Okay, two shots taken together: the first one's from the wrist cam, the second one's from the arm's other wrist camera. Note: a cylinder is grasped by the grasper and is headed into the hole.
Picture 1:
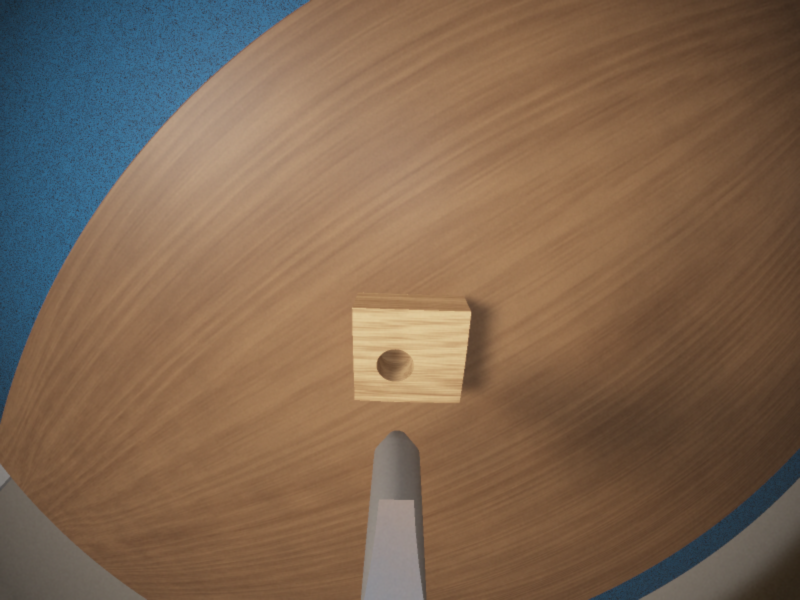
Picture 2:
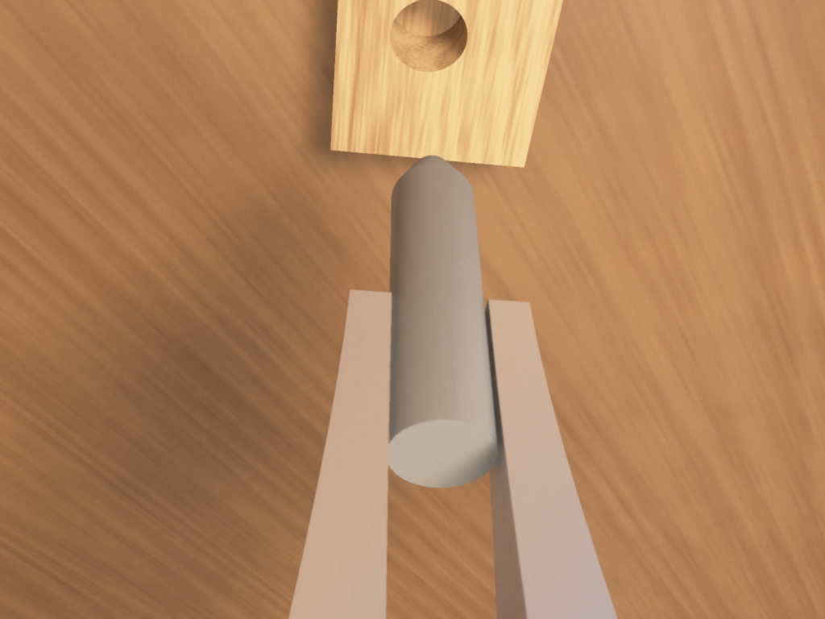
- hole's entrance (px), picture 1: [395, 365]
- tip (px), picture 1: [397, 437]
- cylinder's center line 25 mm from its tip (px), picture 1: [396, 489]
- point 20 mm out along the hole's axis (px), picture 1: [394, 388]
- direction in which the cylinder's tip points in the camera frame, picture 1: [0.01, -0.33, 0.94]
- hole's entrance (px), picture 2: [428, 36]
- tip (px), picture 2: [431, 170]
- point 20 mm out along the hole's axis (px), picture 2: [430, 78]
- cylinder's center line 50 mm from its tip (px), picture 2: [438, 356]
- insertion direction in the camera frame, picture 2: [0.00, -0.69, 0.73]
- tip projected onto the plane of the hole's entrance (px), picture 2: [427, 44]
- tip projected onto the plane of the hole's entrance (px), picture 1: [399, 366]
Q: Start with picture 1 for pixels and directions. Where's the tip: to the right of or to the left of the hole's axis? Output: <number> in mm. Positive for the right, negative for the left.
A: 1.9
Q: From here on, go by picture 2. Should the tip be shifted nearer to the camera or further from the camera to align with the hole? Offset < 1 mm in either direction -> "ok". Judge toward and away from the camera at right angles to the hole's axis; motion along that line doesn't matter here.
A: nearer
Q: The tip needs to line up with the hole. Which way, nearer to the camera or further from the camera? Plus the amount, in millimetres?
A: nearer, 1.9 mm
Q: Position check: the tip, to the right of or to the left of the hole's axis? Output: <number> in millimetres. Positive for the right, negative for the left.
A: -0.3
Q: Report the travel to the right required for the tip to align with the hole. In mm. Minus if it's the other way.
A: 0.3
